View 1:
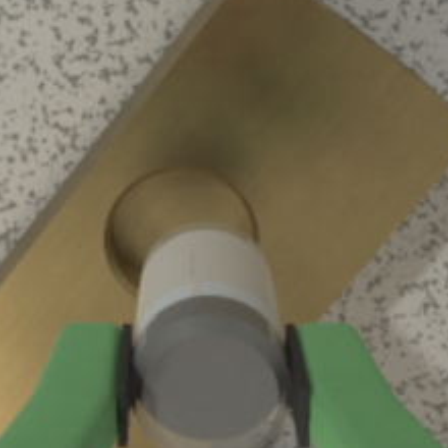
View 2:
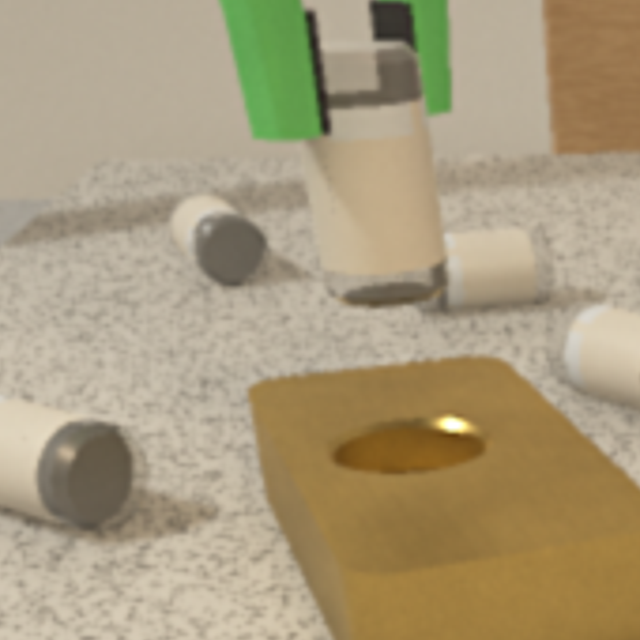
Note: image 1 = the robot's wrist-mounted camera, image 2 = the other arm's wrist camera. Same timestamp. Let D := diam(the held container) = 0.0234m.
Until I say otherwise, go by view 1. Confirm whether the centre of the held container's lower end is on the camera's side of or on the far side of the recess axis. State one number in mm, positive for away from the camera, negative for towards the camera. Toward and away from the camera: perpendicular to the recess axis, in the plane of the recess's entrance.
-4
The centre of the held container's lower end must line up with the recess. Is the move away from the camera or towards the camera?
Away
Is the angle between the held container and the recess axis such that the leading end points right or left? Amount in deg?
Right, 1°
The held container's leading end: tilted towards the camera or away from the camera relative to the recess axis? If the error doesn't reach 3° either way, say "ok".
ok
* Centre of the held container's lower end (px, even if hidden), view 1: [205, 279]
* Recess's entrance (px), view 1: [181, 240]
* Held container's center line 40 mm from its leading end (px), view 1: [209, 383]
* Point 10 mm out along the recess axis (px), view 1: [181, 259]
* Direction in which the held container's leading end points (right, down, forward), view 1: [0.02, -0.18, 0.98]
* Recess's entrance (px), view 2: [409, 444]
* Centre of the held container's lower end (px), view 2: [390, 294]
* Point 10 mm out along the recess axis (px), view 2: [403, 396]
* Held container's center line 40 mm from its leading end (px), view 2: [354, 72]
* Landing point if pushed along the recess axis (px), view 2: [407, 435]
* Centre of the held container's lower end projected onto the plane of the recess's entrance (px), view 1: [201, 222]
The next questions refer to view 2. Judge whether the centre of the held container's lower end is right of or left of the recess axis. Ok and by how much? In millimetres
0 mm
